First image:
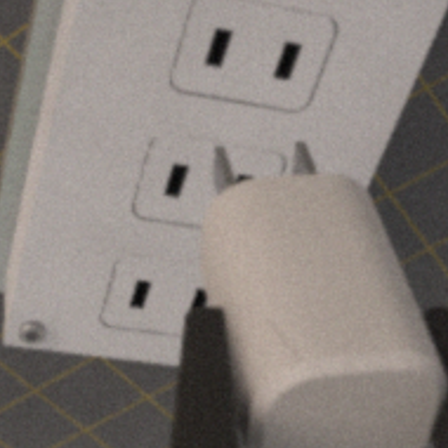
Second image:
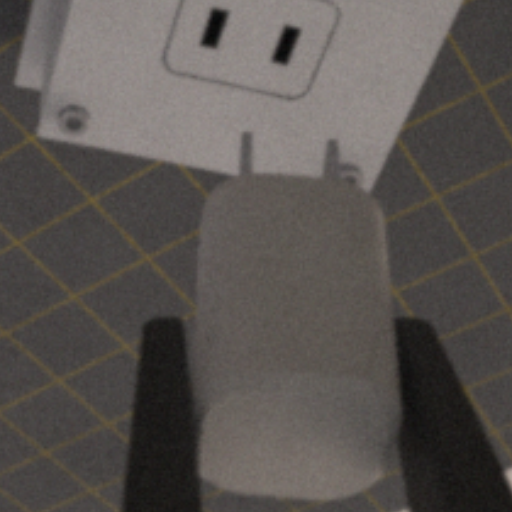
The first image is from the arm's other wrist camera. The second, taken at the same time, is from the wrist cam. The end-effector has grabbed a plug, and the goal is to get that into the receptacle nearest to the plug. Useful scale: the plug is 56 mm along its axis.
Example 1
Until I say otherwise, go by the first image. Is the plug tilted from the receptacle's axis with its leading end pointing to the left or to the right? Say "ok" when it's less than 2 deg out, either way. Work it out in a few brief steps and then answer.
Leading end at [258, 158]
50 mm back along its center line: [337, 391]
If it were straight, that would be at [306, 399]
The difference has a component of 32.0 px to the right
At about 7.91 px/mm, that's 32.0 / 7.91 = 4.0 mm
Its tail end leans asin(4.0 / 50) = 5° that way, so its leading end points to the left
Final answer: Left
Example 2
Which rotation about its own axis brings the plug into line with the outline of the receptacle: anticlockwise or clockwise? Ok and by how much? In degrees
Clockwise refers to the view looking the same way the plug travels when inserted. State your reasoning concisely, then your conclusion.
Across its leading end, its midline runs from [213, 161] to [302, 155]
Matched to the receptacle, that would run from [214, 152] to [300, 164]
So it's rolled about 13° anticlockwise
Final answer: 13 deg clockwise
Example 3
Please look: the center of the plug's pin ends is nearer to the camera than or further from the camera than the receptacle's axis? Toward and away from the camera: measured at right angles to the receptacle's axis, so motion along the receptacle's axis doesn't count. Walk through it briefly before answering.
The first image: leading end at [258, 158], receptacle at [253, 54]
The second image: leading end at [287, 150], receptacle at [250, 36]
Let g be the gap along the axis, d the offset away from the first image's camera, and s the offset to the right in the first image
s ≈ -3.0 mm
In the first image it looks 16.0 mm out along the axis: 0.54 g + 0.84 d + 0.01 s = 16.0
In the second image it looks 17.6 mm out along the axis: 0.54 g - 0.84 d + 0.03 s = 17.6
Solving: g = 31.2 mm, d = -1.0 mm
Final answer: Nearer
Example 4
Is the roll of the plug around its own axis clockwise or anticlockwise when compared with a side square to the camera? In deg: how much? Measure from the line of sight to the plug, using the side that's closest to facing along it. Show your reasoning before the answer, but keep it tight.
Across its leading end, its midline runs from [213, 161] to [302, 155]
Square to the camera, that would run from [215, 173] to [301, 144]
So it's rolled about 19° clockwise
Final answer: 19 deg clockwise
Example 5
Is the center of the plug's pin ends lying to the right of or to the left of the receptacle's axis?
Left
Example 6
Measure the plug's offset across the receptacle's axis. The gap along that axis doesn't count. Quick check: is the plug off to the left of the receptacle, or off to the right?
It's off to the left.
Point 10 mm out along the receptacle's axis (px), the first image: [260, 85]
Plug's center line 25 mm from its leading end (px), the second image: [290, 264]
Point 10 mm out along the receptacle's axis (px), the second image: [255, 69]
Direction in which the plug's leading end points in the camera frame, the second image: [0.10, -0.80, 0.59]
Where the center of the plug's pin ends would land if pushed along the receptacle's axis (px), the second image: [269, 39]
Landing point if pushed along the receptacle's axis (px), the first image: [235, 52]
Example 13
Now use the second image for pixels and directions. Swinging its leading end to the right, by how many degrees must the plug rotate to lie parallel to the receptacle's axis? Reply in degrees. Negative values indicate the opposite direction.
-5
